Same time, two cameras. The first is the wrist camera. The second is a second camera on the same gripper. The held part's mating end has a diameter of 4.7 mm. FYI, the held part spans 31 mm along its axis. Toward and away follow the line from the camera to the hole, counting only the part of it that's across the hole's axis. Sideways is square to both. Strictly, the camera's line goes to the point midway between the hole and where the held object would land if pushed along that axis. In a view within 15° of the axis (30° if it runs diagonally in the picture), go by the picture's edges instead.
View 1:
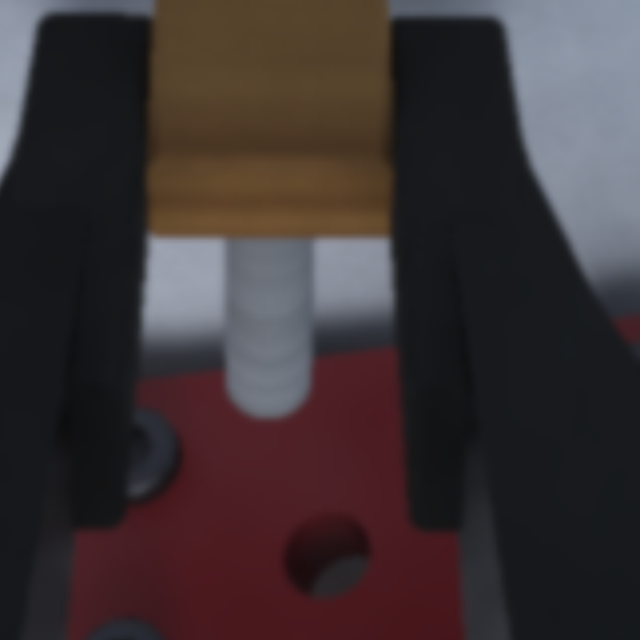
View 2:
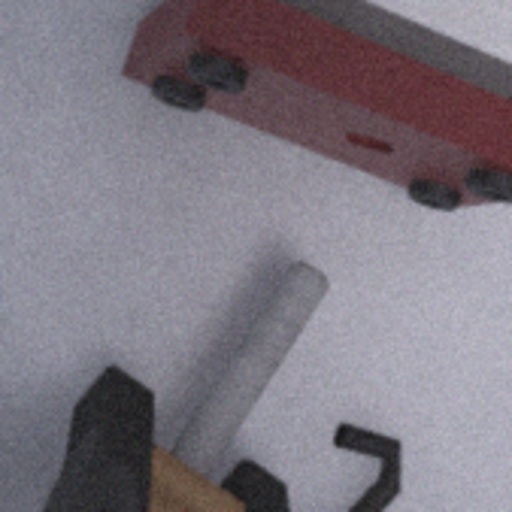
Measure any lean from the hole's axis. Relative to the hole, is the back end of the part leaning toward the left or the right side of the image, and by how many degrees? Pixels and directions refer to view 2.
Toward the left side, 15 degrees

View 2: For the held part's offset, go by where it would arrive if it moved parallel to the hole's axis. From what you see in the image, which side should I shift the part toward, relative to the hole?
The right

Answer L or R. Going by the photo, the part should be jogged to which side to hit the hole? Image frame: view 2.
R

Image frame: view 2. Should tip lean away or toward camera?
toward

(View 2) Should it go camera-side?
Yes.

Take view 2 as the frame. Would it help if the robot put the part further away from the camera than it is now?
No
